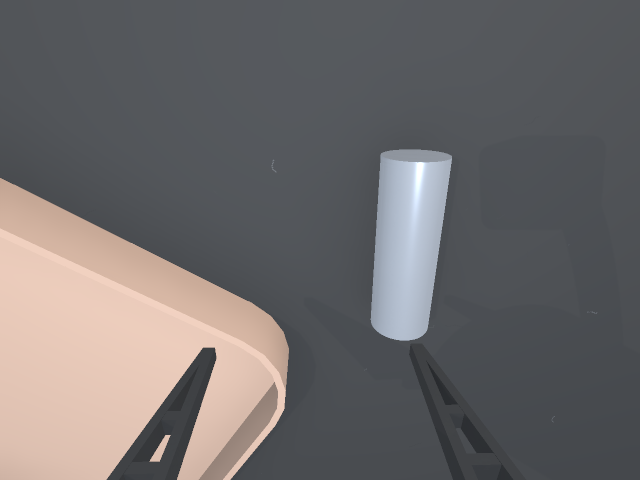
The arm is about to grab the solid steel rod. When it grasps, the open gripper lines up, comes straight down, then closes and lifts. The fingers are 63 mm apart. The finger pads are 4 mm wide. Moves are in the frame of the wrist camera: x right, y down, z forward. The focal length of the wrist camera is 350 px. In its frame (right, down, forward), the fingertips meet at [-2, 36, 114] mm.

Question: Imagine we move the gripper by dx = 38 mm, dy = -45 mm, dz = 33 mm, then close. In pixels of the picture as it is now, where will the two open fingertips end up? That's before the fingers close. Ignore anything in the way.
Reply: [331, 220] and [480, 219]

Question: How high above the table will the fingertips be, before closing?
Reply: 14 mm

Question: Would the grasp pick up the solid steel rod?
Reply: Yes
